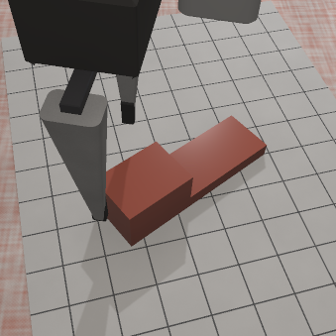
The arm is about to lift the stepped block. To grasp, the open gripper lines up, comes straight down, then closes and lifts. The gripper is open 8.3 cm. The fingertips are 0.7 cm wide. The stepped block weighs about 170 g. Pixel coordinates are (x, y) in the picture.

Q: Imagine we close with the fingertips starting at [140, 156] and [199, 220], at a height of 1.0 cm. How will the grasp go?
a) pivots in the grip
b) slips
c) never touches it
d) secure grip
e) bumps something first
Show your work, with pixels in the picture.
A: Way in: clear.
The fingers overlap it by 3.3 cm from their tips.
Width at the pads: 4.6 cm
Once gripped, the pads press on it head-on.
Weight: about 170 g
Center of mass: [167, 181], 0.0 cm horizontally from the middle of where it's gripped
The pads can hold that.
Answer: d
